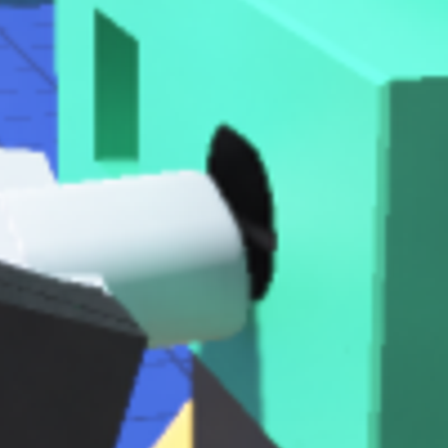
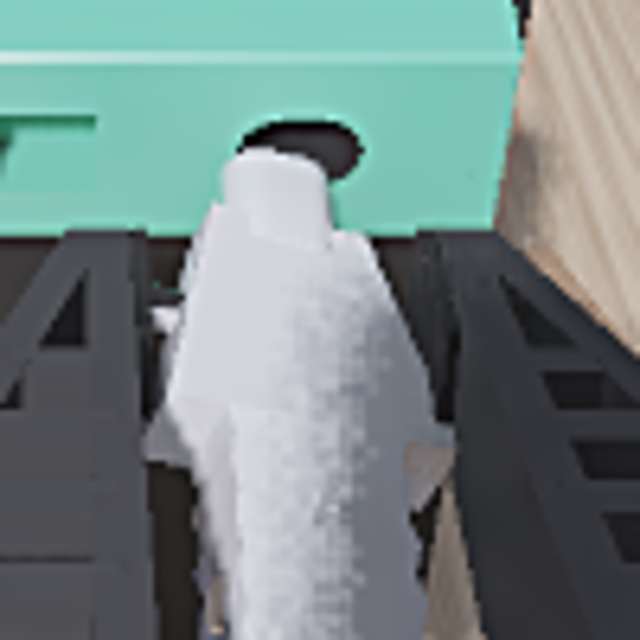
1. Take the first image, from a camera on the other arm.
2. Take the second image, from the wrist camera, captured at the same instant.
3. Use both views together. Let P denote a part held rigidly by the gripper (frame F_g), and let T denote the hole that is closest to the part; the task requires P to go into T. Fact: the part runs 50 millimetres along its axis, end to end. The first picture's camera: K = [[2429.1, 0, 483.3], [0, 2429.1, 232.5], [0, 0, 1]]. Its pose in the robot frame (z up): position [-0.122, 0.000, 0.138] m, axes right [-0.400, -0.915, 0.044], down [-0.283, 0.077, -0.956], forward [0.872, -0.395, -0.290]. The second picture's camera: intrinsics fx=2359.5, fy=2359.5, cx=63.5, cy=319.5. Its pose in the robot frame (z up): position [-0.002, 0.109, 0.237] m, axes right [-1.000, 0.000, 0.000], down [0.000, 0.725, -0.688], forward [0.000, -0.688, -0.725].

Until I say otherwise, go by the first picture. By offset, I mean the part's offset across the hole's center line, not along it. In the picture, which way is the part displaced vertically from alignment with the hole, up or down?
Down

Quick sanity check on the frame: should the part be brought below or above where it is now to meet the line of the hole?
Above

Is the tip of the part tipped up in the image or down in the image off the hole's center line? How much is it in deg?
2.5 degrees up

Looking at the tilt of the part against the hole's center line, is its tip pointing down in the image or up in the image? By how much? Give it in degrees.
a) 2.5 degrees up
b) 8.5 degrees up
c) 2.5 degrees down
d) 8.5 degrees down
a

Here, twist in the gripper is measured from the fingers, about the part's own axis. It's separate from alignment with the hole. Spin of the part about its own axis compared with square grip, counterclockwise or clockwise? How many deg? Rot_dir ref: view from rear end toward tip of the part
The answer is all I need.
17.6 degrees clockwise

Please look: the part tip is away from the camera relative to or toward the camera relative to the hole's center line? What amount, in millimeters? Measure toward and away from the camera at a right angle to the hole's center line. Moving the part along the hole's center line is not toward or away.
2.7 mm away

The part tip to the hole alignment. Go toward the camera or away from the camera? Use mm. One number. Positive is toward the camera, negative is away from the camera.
2.7

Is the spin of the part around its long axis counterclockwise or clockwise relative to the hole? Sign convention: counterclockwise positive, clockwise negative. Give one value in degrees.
-17.6
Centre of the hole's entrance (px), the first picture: (239, 212)
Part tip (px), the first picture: (218, 252)
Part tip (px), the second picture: (273, 178)
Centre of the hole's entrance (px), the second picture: (299, 153)
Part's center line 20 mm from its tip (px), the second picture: (290, 364)
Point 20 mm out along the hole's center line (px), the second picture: (318, 331)
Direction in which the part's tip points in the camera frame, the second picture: [-0.01, -0.75, 0.66]
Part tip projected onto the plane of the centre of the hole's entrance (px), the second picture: (273, 175)
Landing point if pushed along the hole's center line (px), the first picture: (225, 251)
